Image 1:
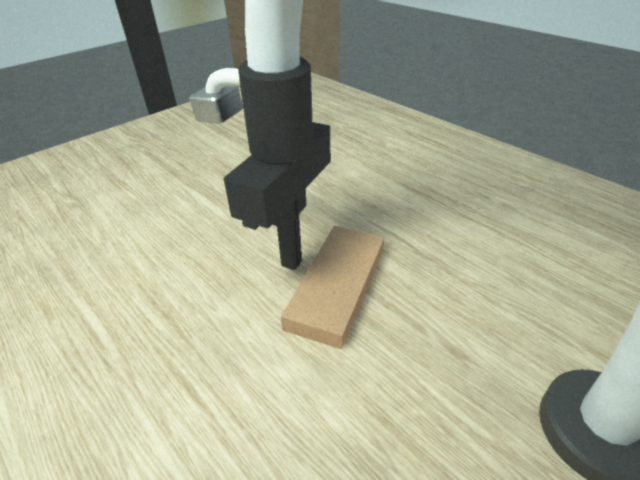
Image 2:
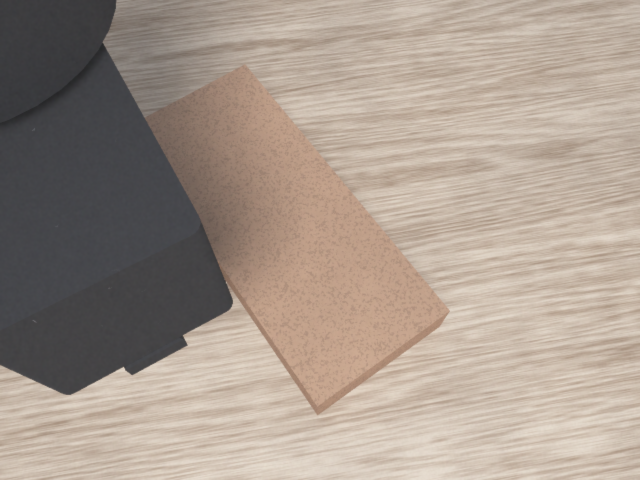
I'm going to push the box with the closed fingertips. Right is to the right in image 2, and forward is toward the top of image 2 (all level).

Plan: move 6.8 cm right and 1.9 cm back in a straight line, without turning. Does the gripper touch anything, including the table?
Yes
